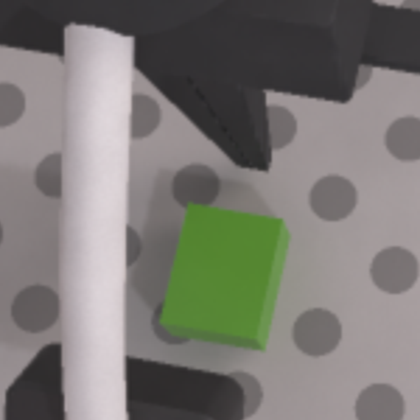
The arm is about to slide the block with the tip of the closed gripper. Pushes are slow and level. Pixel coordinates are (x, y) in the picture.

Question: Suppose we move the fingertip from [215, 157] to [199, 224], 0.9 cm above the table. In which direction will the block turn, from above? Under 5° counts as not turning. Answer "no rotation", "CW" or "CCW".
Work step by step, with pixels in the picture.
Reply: In the picture, it goes mostly down.
The center of mass is at [226, 277].
The push's line passes left of the center of mass.
Pushing down, left of the center of mass, turns it counterclockwise.
Answer: CCW
